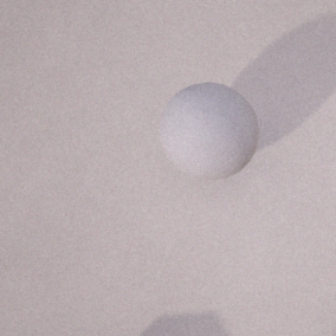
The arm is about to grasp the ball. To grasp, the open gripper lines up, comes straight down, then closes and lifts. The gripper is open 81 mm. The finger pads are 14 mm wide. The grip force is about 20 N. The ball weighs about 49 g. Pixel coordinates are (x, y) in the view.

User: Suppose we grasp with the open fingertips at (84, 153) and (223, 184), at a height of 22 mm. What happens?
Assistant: A finger hits the ball on the way in.
